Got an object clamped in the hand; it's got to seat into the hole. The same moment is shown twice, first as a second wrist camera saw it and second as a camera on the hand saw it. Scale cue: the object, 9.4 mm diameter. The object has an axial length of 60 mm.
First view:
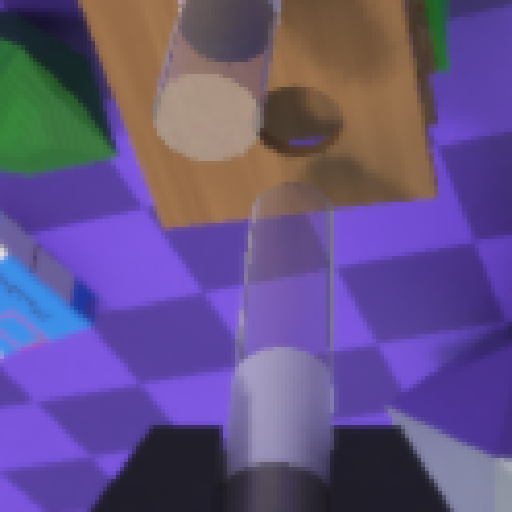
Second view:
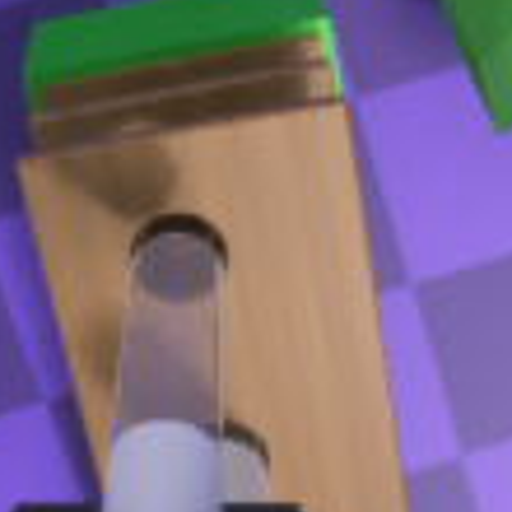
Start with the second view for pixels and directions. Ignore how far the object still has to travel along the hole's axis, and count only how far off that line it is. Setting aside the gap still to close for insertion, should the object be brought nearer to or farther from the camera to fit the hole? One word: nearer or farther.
farther
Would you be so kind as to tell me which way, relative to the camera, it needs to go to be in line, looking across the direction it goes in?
Away from the camera
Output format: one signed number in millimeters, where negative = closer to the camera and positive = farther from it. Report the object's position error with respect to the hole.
-3.8
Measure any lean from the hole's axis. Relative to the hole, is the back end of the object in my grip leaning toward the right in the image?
No
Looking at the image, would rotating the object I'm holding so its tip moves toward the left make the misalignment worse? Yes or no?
No
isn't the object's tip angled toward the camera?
yes
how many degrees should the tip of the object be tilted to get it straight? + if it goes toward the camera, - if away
-9°
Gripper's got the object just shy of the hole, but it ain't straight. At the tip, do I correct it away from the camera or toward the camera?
Away
